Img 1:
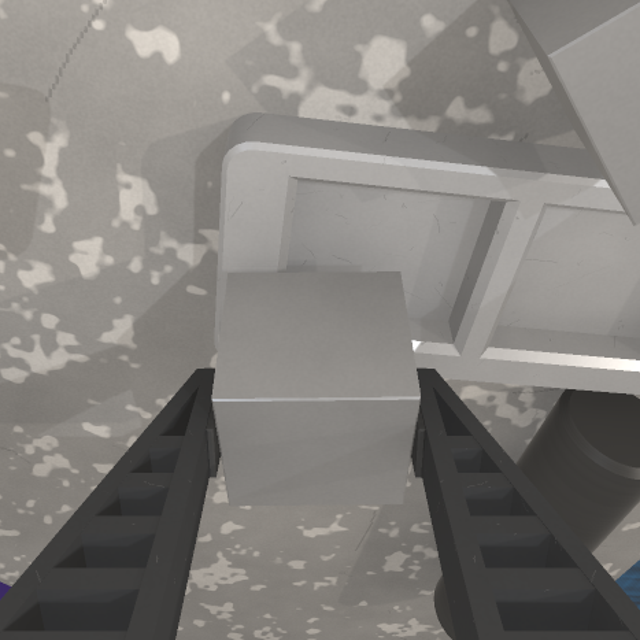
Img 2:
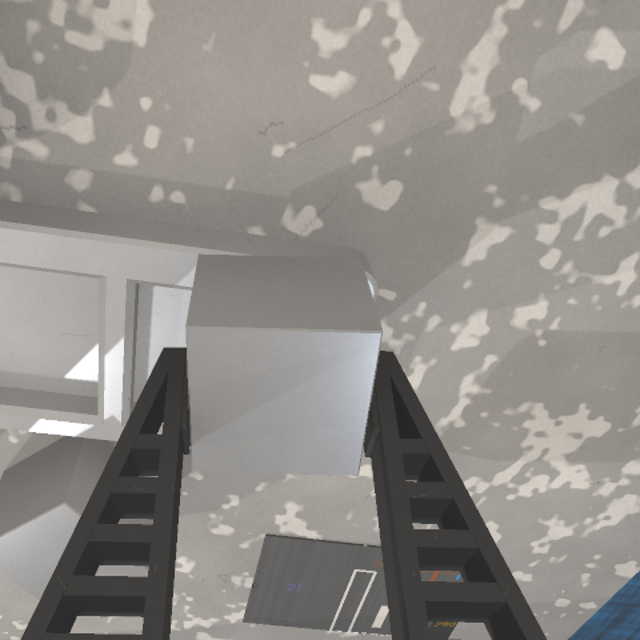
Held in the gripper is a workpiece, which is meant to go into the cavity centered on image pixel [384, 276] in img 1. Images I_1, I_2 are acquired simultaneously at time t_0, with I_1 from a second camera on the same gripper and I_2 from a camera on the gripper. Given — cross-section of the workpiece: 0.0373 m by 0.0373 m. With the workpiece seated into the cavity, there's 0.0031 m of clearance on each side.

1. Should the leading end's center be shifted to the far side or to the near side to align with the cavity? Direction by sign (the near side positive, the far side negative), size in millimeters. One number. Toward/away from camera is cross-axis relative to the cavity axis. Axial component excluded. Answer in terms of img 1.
14.0
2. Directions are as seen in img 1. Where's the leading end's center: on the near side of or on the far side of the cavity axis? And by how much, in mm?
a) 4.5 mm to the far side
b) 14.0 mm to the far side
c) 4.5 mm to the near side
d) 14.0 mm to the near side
b
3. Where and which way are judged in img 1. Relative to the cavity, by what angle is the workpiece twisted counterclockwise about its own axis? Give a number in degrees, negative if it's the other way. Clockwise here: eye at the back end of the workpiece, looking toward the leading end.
7
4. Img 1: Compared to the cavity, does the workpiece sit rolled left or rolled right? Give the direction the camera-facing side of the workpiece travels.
left
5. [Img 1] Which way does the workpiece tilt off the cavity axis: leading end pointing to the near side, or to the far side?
near side
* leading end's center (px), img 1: (314, 329)
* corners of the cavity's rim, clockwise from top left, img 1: (297, 185), (508, 207), (454, 350), (278, 335)
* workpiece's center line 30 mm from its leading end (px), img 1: (316, 442)
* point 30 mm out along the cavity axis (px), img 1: (397, 383)
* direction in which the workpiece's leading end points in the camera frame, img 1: [-0.01, -0.64, 0.77]
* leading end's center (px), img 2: (275, 325)
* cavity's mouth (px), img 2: (213, 370)
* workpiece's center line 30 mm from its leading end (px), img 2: (278, 398)
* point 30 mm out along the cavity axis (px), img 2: (208, 447)
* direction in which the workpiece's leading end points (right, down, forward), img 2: [0.02, -0.59, 0.81]
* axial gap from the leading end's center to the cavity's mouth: 1.7 mm
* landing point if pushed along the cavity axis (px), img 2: (275, 322)
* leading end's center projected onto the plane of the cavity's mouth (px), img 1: (314, 324)
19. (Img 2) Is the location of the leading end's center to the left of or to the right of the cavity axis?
right
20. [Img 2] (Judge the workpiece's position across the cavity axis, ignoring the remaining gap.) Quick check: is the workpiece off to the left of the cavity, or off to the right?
It's off to the right.
